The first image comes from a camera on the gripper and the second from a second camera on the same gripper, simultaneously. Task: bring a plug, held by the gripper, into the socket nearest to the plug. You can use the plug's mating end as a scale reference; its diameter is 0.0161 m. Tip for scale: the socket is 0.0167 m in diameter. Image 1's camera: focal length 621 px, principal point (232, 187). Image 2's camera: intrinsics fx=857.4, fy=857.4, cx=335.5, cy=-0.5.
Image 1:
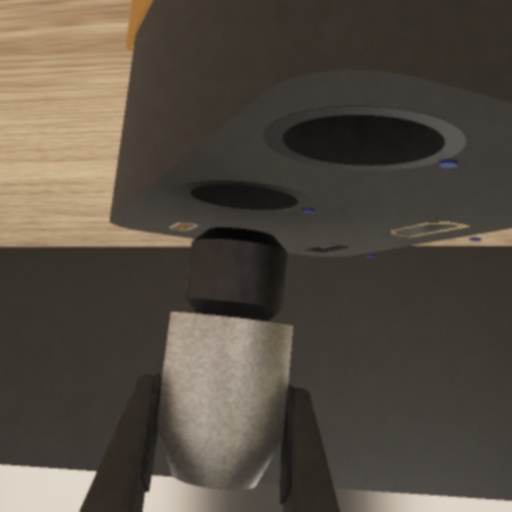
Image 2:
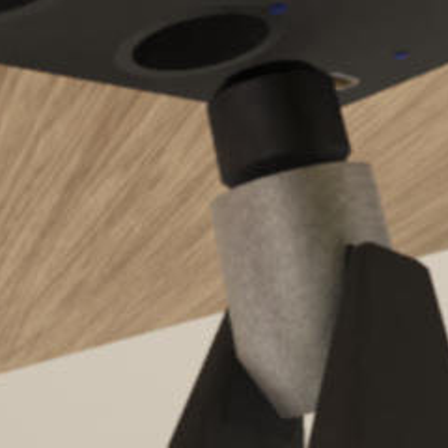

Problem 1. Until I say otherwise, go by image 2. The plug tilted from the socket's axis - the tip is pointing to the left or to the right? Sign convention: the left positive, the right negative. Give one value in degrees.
-1

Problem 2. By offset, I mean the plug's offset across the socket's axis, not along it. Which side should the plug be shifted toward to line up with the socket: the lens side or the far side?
the lens side

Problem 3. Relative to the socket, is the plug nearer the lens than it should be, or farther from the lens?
Farther
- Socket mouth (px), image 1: (244, 197)
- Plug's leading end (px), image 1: (241, 233)
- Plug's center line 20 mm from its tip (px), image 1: (227, 357)
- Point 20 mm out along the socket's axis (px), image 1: (232, 330)
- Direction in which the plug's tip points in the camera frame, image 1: [0.11, -0.97, 0.23]
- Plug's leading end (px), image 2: (266, 76)
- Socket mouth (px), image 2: (202, 43)
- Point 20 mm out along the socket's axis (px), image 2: (236, 207)
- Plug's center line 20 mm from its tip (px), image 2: (302, 237)
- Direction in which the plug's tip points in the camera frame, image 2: [-0.24, -0.90, 0.36]
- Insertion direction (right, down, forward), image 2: [-0.25, -0.89, 0.37]
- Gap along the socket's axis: 4.2 mm
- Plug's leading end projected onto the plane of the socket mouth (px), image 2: (258, 45)
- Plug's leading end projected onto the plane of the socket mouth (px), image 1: (243, 208)
